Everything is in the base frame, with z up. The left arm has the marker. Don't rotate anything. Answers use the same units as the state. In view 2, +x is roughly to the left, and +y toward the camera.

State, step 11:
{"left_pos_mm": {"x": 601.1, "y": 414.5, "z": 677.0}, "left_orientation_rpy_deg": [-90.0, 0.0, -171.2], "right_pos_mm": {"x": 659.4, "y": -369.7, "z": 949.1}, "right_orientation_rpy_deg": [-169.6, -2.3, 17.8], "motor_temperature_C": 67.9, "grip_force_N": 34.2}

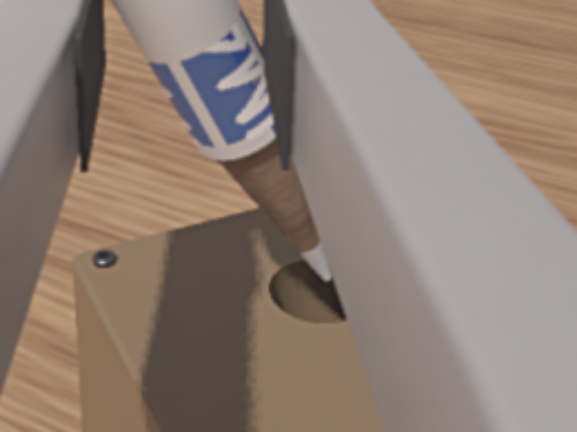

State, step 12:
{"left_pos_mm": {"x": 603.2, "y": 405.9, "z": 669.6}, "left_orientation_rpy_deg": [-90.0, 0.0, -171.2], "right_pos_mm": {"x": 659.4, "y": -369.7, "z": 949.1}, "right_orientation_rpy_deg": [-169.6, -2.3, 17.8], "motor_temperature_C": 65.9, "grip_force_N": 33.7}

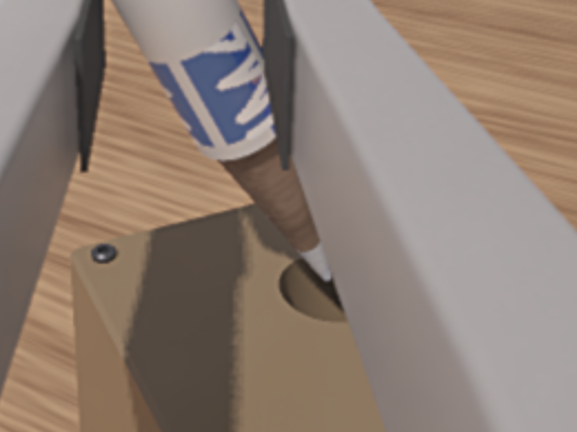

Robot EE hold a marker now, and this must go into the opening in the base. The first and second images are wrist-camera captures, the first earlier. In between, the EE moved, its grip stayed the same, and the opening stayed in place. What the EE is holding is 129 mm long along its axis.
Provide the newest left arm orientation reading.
[-90.0, 0.0, -171.2]

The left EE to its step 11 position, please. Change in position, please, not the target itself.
{"x": -2.1, "y": 8.6, "z": 7.4}

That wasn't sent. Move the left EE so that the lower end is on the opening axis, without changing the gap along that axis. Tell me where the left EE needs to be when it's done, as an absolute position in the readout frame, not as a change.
{"x": 602.2, "y": 405.8, "z": 669.6}
